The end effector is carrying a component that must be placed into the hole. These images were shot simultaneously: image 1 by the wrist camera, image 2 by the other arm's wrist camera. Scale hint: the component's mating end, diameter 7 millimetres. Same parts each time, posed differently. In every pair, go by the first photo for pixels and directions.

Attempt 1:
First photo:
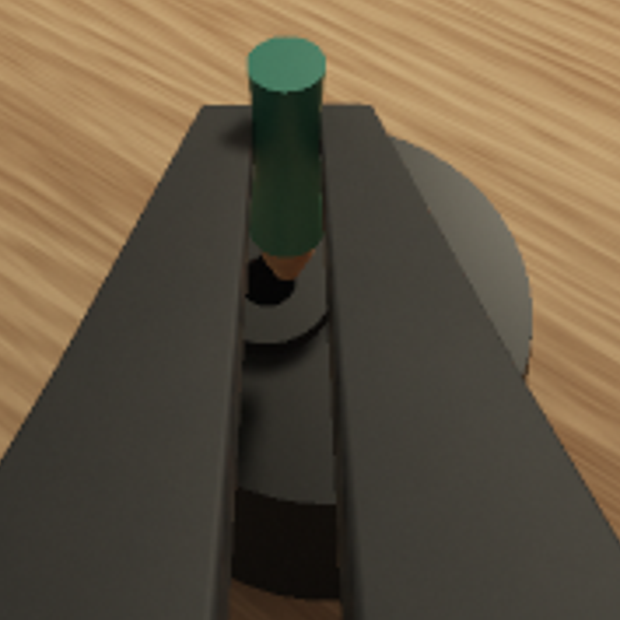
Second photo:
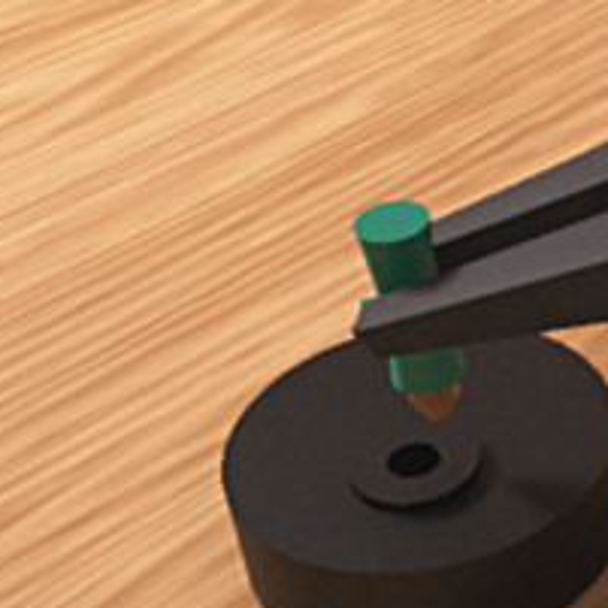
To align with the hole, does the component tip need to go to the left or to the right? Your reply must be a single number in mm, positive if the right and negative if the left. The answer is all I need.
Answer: -2.6

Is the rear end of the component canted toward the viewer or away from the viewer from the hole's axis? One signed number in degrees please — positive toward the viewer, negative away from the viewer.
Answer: -3

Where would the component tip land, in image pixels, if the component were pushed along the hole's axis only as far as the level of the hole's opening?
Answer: [287, 305]

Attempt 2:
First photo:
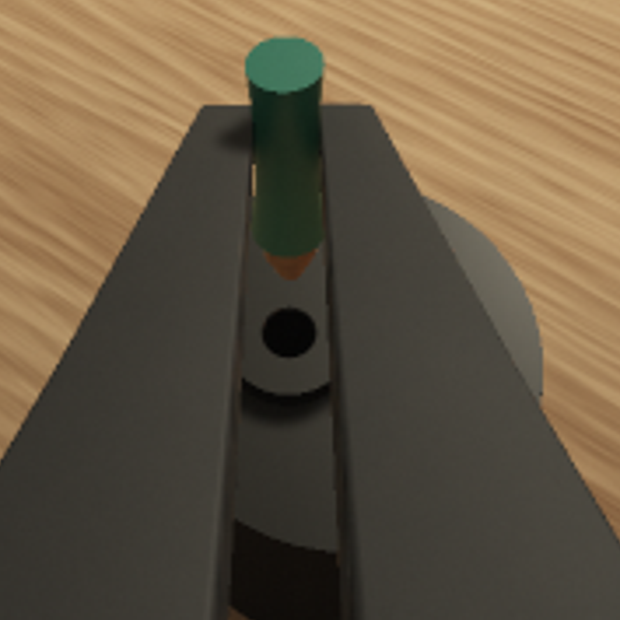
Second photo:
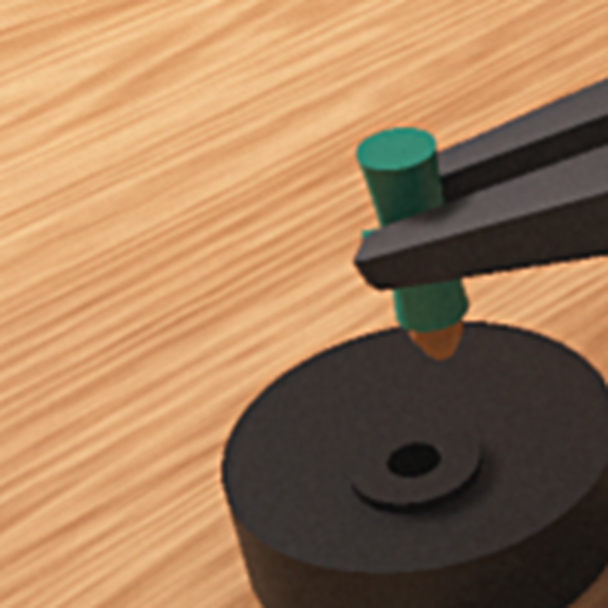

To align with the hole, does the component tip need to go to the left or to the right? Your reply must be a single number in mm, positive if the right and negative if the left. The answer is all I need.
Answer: -0.2

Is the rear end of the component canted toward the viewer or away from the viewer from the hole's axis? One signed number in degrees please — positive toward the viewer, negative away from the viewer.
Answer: -2

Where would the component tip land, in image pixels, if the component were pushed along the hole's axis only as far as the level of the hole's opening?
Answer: [290, 376]

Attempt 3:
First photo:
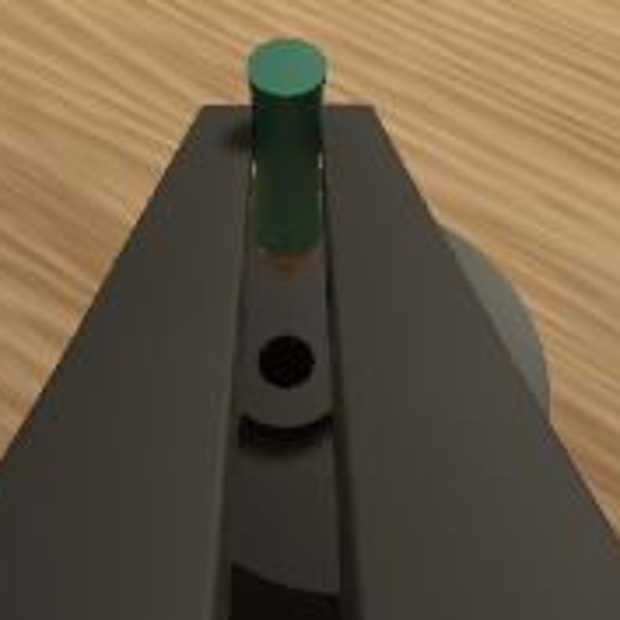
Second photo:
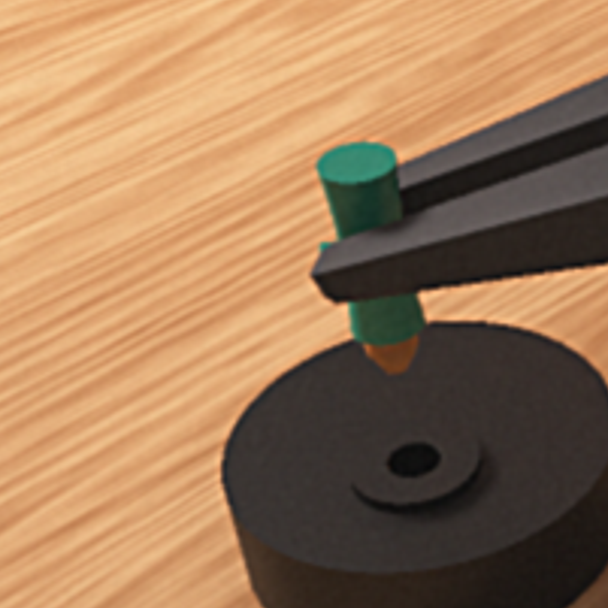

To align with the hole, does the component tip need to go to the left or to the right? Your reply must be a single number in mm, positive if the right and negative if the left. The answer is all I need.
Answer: 0.0

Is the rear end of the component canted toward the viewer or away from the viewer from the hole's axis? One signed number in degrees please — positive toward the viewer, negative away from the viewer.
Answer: 0

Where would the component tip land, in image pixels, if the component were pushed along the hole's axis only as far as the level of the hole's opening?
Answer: [285, 361]
